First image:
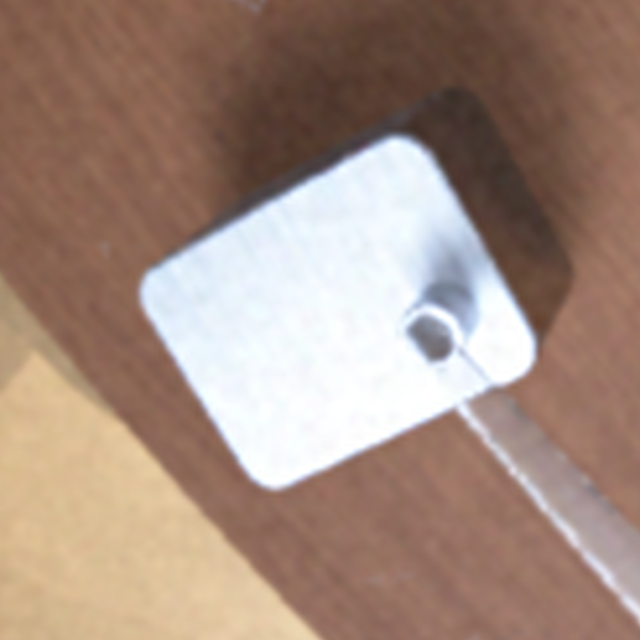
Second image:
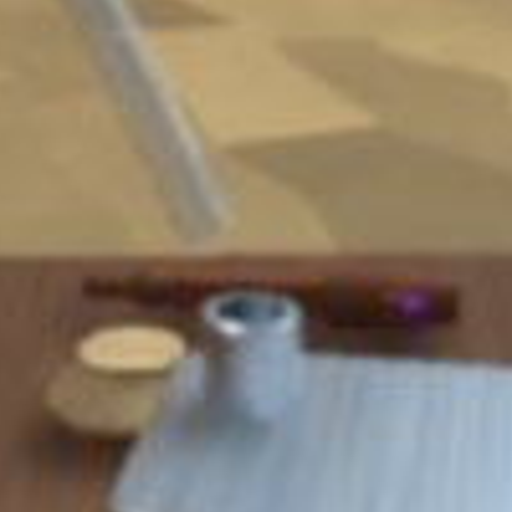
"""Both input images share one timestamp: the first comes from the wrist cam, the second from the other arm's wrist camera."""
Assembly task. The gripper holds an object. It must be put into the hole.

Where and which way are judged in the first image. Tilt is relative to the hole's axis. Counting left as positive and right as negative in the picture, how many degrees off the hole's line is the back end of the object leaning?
-32°
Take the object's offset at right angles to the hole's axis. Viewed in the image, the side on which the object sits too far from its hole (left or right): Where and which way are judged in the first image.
Right
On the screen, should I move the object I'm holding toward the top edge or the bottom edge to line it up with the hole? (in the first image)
bottom
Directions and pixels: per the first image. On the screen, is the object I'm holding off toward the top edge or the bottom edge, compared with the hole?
top
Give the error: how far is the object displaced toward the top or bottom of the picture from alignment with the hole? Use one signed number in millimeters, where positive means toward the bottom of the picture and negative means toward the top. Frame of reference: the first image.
-7 mm
